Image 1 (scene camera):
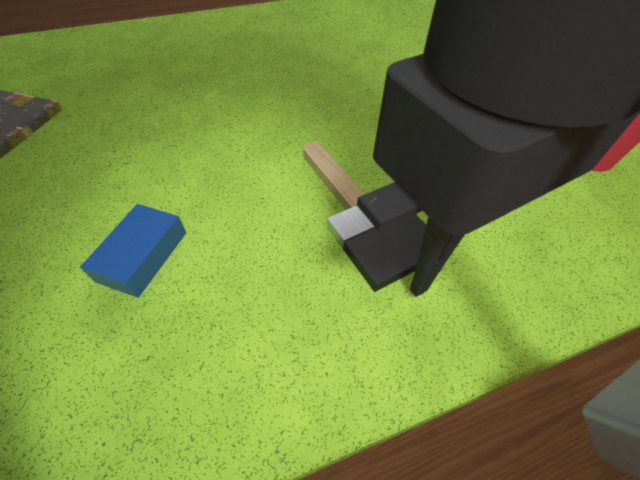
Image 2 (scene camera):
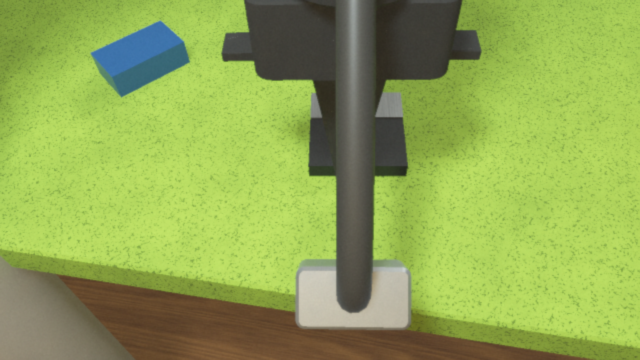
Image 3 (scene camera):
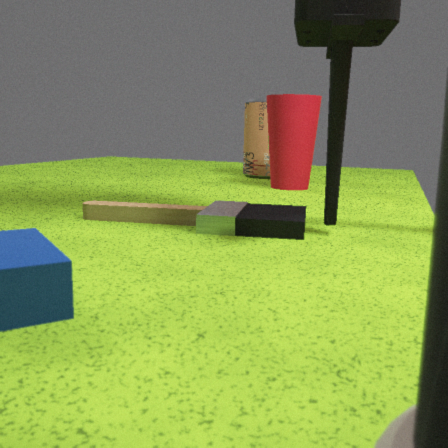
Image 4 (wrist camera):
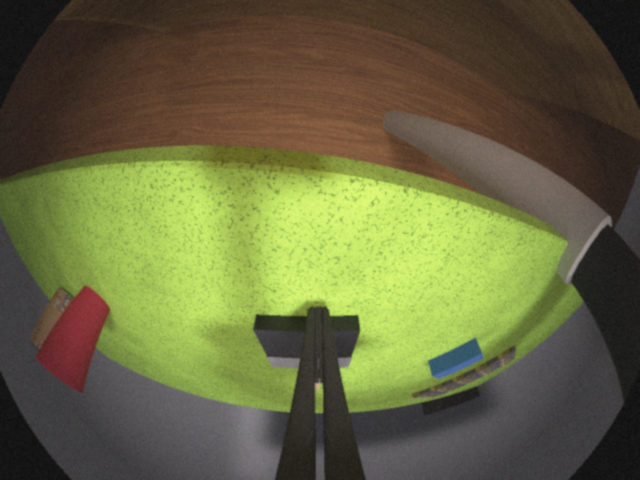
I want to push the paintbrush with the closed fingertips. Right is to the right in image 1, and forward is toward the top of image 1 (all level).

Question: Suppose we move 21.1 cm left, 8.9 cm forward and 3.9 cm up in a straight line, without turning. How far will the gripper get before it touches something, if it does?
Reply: About 1.6 cm
